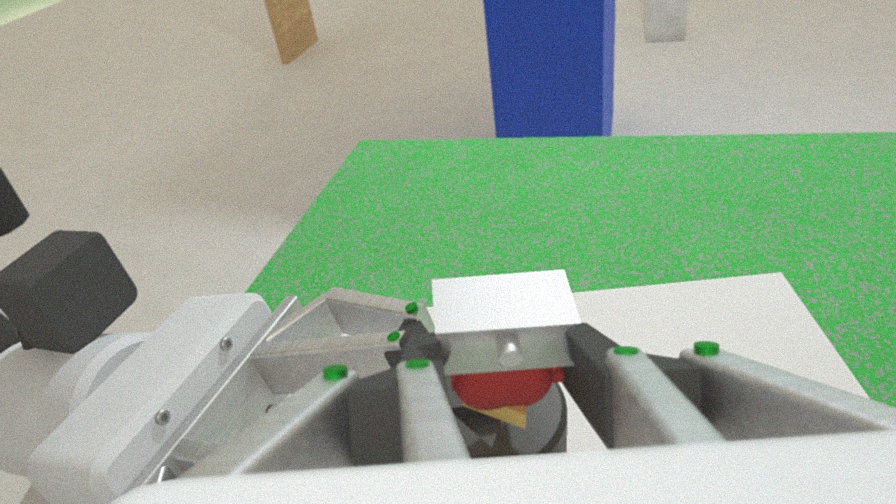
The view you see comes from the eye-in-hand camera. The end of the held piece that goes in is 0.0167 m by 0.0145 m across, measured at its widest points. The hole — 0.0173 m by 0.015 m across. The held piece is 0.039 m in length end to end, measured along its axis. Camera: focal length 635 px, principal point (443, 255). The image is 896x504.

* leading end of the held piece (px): (500, 411)
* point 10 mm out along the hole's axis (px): (480, 390)
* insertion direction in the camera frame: [0.11, 0.80, 0.59]
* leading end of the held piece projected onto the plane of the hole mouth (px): (501, 421)
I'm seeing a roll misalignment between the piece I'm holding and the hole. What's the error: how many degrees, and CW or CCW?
23° CCW
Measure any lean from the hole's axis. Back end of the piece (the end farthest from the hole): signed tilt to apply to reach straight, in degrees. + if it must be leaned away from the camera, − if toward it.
3°
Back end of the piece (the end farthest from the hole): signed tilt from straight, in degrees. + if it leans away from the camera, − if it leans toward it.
-3°
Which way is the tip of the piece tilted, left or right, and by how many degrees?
Left, 4 degrees
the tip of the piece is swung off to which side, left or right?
left
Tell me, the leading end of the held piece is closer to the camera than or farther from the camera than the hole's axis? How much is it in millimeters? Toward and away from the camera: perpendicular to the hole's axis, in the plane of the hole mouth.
2.1 mm closer
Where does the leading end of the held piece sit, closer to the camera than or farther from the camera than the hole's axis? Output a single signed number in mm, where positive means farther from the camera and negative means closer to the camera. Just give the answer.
-2.1
